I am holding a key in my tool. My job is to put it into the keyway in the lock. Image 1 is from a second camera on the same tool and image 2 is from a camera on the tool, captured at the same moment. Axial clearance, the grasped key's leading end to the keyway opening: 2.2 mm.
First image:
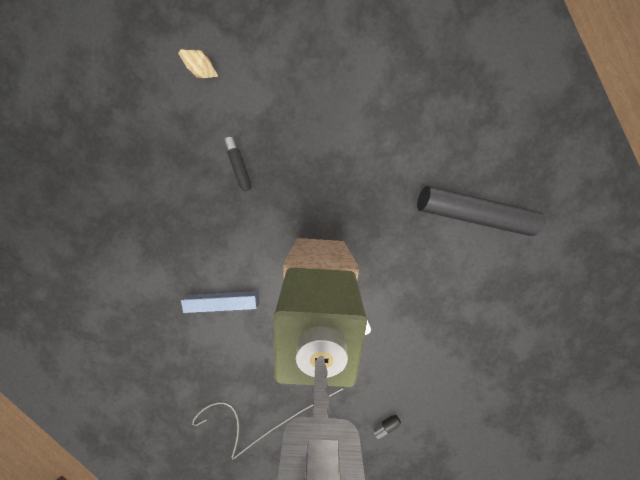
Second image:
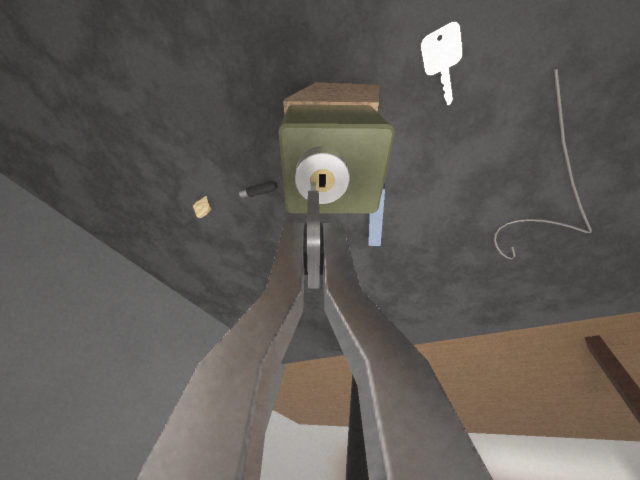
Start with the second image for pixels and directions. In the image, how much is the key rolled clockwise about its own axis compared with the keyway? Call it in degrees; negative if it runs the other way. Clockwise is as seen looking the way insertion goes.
0

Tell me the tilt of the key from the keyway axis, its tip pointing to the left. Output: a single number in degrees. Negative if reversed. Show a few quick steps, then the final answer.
Tip at [313, 183]
50 mm back along its center line: [313, 255]
If it were straight, that would be at [313, 255]
The difference has a component of 0.0 px to the left
At about 3.14 px/mm, that's 0.0 / 3.14 = 0.0 mm
Its tail end leans asin(0.0 / 50) = 0° that way
Answer: 0

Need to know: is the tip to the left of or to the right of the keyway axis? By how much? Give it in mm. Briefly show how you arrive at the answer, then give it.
Tip at [313, 183], keyway at [322, 180]
Gap along the axis ≈ 2.2 mm
Pushed straight in, it lands at [313, 181]
Its miss has a component of 9.2 px to the left
Scale that way ≈ 2.03 px/mm
Offset = 9.2 / 2.03 = 4.5 mm
Answer: 4.5 mm left

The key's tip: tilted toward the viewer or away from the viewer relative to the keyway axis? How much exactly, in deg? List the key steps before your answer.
If it were straight, the key would be seen about 26° from end-on
It's seen about 26° from end-on
Its tail end leans 26 - 26 = 0°
Answer: 0°
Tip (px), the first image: [321, 357]
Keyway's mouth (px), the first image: [321, 360]
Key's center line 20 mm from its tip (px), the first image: [321, 399]
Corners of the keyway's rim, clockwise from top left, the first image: [315, 357], [328, 358], [328, 363], [314, 362]
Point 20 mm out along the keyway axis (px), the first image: [321, 400]
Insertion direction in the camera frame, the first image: [0.01, -0.39, 0.92]
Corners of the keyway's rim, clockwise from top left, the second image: [319, 174], [326, 174], [325, 187], [318, 187]
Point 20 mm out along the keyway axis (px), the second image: [323, 201]
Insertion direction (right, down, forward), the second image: [-0.02, -0.64, 0.77]
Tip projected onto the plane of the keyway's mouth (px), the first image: [321, 354]
